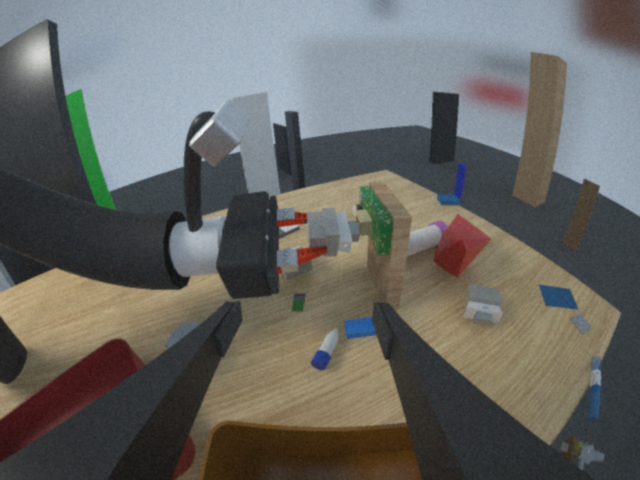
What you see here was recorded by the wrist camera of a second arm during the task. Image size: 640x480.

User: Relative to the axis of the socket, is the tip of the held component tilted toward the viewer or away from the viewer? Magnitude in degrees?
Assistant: 2.5° away

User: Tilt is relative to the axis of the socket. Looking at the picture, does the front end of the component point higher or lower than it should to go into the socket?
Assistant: lower

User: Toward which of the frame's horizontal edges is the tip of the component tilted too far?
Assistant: Toward the bottom edge

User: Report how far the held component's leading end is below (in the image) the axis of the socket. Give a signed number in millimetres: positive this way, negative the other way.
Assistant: 7.5

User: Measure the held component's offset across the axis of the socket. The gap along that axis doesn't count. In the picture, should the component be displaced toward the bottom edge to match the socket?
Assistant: No

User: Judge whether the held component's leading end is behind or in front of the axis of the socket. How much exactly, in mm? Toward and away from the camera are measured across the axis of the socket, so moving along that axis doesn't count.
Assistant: Hard to tell from this view: somewhere between 18.0 mm in front and 4.0 mm behind. A closer look or another angle would help.

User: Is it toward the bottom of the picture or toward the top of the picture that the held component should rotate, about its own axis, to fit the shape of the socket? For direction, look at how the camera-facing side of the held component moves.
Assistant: Up

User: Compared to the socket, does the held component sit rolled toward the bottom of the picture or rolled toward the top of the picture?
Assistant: Down

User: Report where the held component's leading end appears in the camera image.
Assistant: (357, 231)

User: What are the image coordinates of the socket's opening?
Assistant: (358, 222)

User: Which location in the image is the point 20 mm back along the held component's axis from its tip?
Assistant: (335, 231)

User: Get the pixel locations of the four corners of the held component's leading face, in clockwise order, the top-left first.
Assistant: (356, 221), (360, 233), (358, 241), (355, 228)

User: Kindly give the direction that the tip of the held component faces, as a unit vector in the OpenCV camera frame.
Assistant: [1.00, -0.02, 0.09]

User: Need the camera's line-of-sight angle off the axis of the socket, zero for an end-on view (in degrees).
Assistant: 79.3

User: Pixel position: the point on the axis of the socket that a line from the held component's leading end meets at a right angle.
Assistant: (354, 223)

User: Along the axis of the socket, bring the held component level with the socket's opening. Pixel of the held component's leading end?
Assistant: (361, 230)

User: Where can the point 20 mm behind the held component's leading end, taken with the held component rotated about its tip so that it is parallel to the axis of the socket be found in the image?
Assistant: (335, 233)
